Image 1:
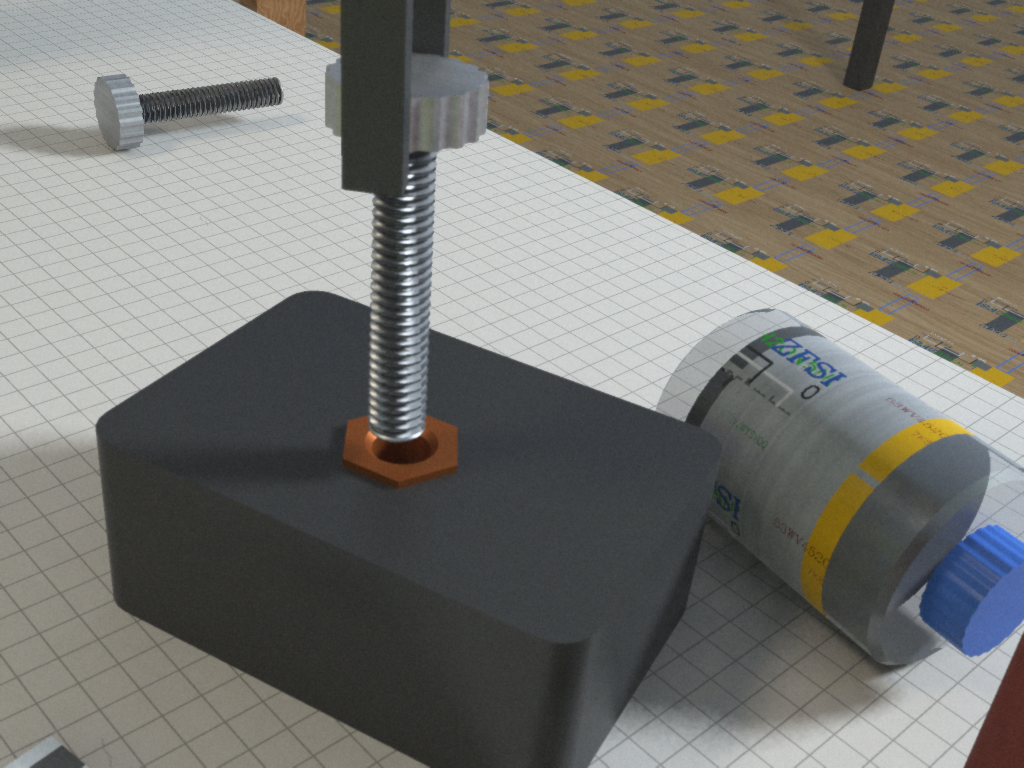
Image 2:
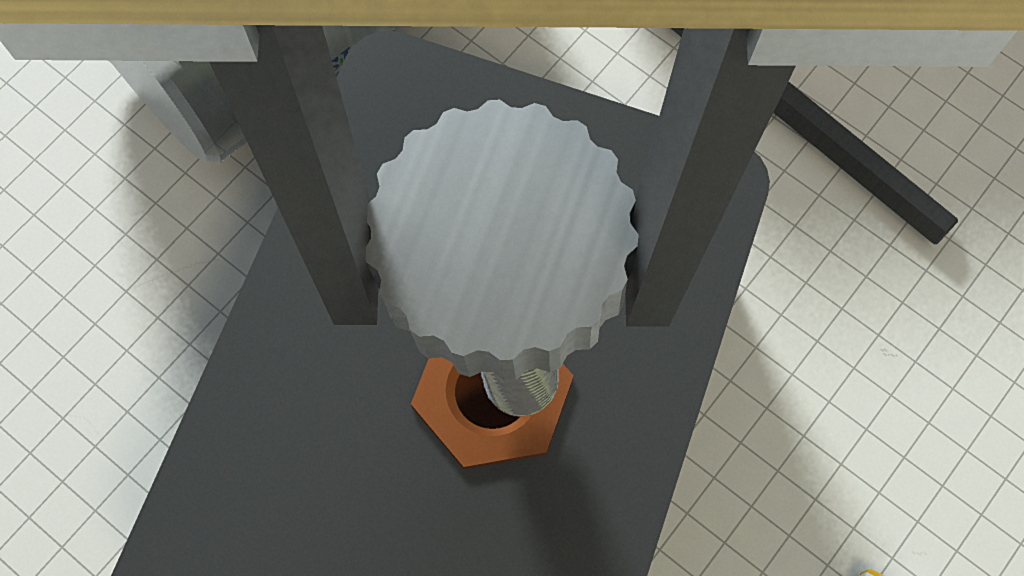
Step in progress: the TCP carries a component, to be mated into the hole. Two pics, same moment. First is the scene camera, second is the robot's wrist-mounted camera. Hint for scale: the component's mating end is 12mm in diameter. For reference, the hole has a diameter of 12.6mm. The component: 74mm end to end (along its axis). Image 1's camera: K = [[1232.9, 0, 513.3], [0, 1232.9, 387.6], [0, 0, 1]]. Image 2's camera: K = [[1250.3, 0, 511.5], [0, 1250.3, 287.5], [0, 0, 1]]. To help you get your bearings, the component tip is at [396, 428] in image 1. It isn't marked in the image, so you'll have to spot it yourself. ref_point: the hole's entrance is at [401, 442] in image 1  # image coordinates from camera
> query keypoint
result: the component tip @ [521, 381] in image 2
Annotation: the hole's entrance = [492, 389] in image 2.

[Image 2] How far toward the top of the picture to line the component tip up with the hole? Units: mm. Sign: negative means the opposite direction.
0.3
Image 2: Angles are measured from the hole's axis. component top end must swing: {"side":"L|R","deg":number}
{"side":"R","deg":2.7}
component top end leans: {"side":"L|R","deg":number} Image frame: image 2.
{"side":"L","deg":2.7}
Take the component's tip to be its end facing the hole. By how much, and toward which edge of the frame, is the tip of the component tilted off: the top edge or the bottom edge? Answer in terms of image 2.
1.7° toward the top edge
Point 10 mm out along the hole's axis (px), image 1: [403, 403]
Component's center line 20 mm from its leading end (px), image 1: [399, 342]
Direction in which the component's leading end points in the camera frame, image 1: [-0.07, 0.86, 0.50]
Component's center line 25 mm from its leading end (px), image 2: [516, 342]
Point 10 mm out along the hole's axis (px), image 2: [492, 374]
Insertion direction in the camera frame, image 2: [-0.01, 0.32, 0.95]
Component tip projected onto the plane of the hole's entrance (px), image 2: [520, 391]
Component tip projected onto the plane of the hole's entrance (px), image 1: [395, 454]
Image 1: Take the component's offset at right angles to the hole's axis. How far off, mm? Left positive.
1.2 mm
